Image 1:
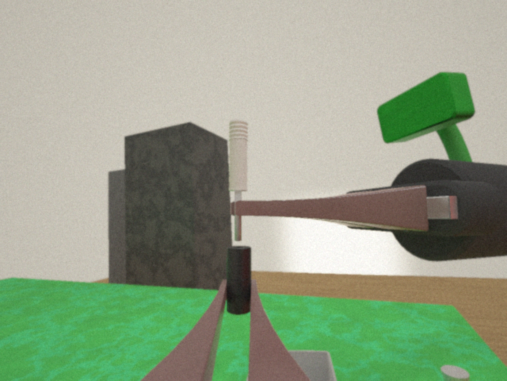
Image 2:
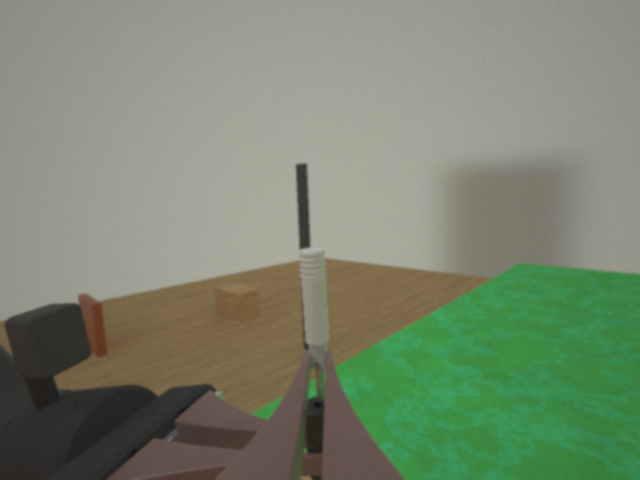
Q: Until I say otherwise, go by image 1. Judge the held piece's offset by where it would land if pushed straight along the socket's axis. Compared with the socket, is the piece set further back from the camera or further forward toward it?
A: Further back
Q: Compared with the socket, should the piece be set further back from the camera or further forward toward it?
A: Further forward
